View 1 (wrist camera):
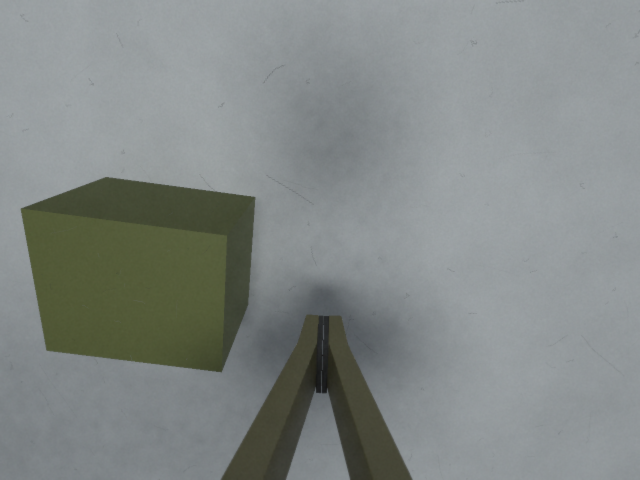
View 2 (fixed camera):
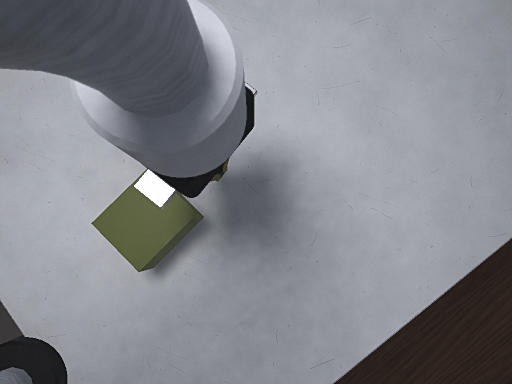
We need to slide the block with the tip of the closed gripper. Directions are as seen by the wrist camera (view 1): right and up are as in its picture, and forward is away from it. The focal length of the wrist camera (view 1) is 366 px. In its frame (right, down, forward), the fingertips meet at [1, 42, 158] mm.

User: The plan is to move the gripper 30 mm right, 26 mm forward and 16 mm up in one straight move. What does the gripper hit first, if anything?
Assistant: Nothing
